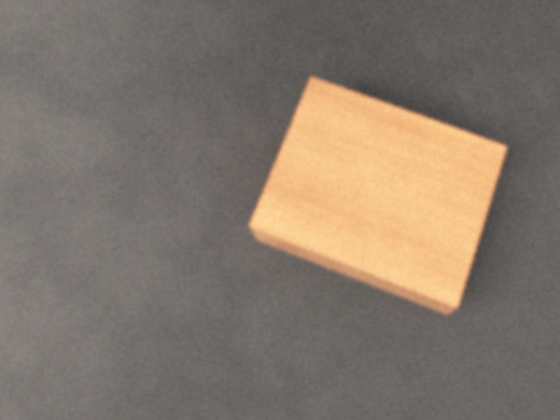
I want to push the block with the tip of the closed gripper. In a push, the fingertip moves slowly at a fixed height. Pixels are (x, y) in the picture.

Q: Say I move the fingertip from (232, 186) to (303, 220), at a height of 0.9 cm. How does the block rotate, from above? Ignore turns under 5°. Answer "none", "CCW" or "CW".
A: CCW
